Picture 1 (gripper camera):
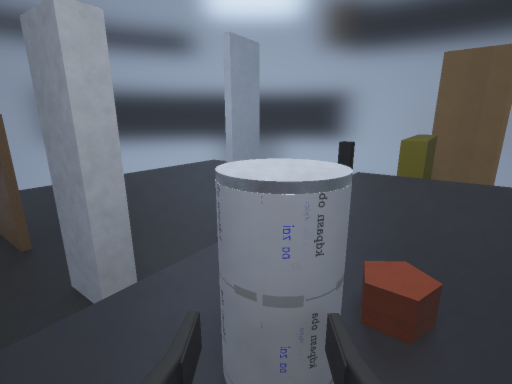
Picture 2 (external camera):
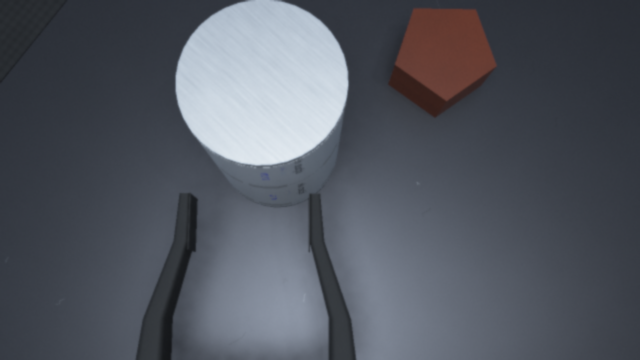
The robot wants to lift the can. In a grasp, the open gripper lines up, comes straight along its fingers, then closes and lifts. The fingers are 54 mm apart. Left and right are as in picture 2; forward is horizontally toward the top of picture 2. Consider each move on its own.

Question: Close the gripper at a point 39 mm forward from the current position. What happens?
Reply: A finger hits the can on the way in.

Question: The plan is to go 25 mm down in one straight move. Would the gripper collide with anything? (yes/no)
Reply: no
